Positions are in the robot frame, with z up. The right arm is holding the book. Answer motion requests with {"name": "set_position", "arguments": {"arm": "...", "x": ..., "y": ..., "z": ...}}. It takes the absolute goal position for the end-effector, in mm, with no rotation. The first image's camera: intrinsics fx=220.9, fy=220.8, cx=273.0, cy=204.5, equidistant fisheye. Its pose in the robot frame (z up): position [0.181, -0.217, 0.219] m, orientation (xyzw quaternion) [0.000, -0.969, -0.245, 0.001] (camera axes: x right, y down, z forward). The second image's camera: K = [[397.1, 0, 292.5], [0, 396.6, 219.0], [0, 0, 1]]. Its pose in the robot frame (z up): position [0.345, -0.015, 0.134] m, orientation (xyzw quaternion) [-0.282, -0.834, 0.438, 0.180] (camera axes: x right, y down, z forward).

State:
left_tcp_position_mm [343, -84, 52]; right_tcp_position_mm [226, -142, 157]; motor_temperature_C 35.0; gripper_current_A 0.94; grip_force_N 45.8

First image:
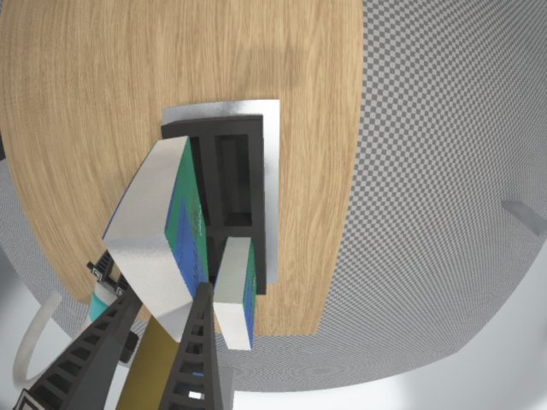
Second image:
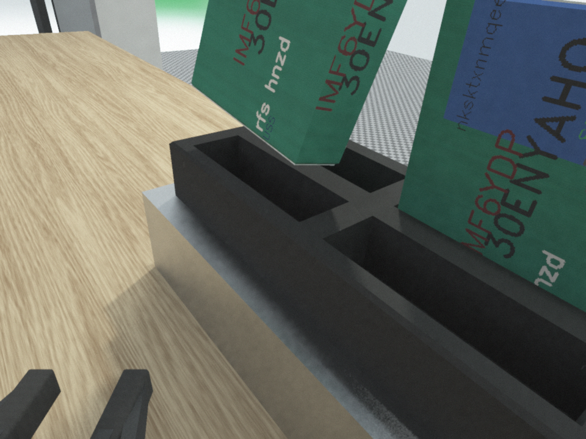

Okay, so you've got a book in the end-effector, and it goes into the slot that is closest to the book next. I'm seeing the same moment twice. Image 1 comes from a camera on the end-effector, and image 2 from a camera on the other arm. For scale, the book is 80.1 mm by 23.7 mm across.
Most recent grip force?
45.8 N
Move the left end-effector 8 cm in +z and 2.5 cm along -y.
{"name": "set_position", "arguments": {"arm": "left", "x": 343, "y": -109, "z": 132}}
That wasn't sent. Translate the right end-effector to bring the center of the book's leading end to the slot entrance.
{"name": "set_position", "arguments": {"arm": "right", "x": 227, "y": -136, "z": 137}}
